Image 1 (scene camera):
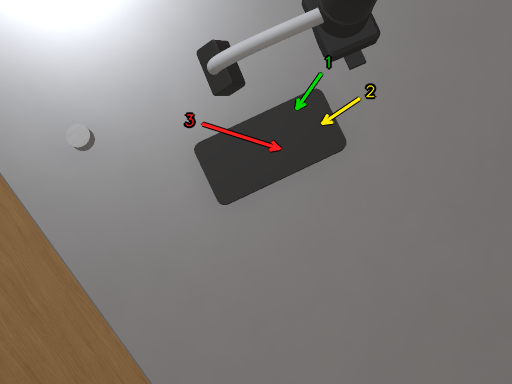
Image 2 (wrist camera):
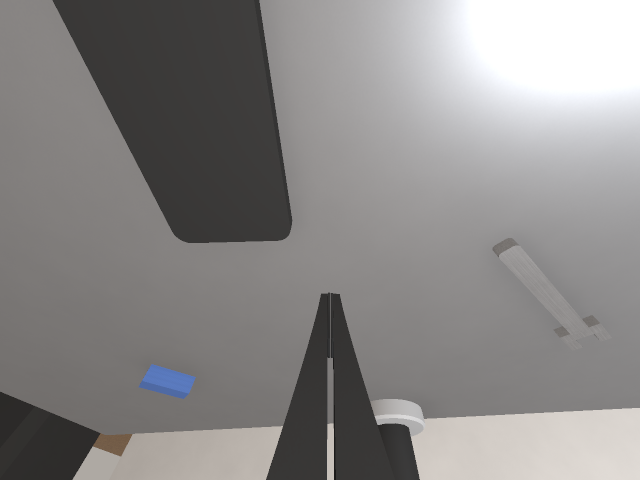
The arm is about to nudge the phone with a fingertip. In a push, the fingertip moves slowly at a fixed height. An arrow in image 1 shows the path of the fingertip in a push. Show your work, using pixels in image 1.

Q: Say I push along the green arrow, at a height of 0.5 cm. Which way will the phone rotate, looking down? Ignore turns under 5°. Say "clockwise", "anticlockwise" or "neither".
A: Center of mass: (270, 146)
Path: (320, 74) to (296, 108)
The line of the push goes through the center of mass.
The fingertip meets that side 50° from head-on, so it slides along it, and the force ends up left of the center of mass.
That turns it clockwise.
Answer: clockwise
